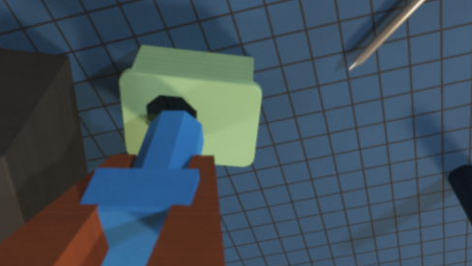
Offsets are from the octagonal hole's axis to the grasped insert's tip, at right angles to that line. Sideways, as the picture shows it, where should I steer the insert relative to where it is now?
Further left

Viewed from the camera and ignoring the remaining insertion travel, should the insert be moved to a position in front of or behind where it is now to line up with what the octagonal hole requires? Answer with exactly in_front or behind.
in_front

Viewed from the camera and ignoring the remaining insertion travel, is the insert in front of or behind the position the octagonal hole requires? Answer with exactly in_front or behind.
behind

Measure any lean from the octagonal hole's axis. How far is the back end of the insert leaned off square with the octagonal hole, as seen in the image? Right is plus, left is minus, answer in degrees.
-2.2°

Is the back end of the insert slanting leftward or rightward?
It slants leftward.
